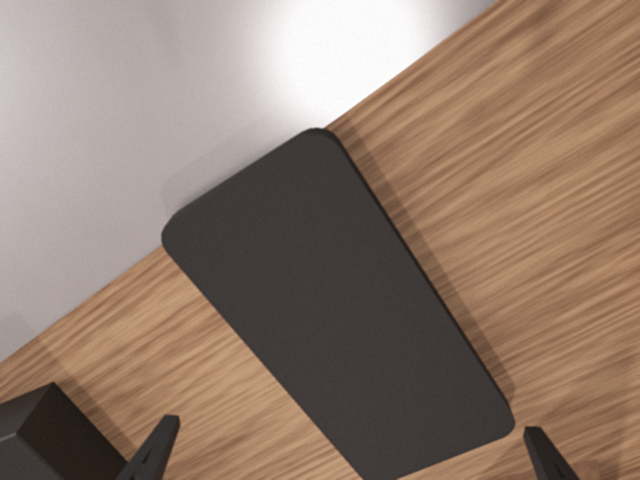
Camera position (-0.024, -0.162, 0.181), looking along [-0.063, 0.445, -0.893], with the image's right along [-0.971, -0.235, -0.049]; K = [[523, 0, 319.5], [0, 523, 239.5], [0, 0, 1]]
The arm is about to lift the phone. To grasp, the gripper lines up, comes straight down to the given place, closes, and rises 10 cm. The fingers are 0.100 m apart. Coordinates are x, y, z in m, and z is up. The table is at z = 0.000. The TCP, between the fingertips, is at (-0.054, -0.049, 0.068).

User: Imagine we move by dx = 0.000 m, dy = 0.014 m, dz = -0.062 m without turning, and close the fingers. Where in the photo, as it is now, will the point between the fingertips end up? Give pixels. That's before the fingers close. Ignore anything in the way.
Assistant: (340, 335)

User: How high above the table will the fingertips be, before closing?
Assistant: 0.006 m

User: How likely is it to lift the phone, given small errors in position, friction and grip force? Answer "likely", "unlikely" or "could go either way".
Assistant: unlikely

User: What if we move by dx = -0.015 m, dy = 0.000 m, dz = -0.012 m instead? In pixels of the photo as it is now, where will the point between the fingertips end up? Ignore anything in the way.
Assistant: (395, 406)

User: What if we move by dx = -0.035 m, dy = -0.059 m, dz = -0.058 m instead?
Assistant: (493, 196)

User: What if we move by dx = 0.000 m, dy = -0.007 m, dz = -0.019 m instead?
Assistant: (354, 363)

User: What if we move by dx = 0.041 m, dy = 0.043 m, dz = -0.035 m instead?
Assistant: (216, 412)
